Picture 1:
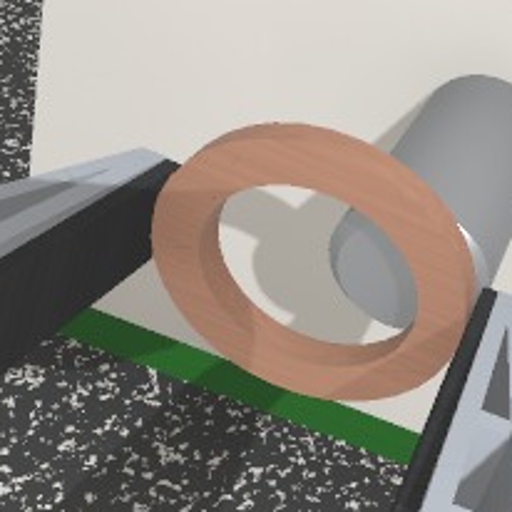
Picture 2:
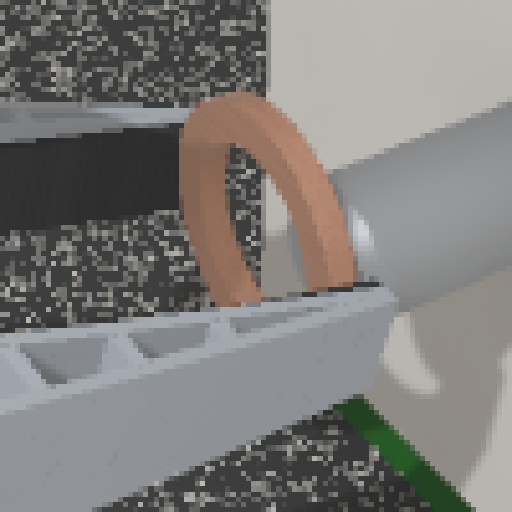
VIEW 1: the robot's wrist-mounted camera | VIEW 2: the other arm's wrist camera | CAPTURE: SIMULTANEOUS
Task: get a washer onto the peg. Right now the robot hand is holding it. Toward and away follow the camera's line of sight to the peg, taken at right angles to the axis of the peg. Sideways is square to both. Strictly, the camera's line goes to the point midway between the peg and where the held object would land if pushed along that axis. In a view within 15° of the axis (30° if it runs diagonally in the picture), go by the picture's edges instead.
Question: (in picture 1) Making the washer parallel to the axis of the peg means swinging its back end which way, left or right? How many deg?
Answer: 1 deg right
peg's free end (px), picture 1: (403, 279)
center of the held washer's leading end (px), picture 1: (323, 260)
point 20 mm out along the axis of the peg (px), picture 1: (339, 394)
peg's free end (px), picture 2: (324, 260)
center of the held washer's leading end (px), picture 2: (278, 230)
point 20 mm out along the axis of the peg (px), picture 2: (194, 311)
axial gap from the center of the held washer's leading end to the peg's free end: 1 mm
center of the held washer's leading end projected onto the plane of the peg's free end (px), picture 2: (281, 229)
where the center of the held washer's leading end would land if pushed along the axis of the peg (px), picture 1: (326, 257)
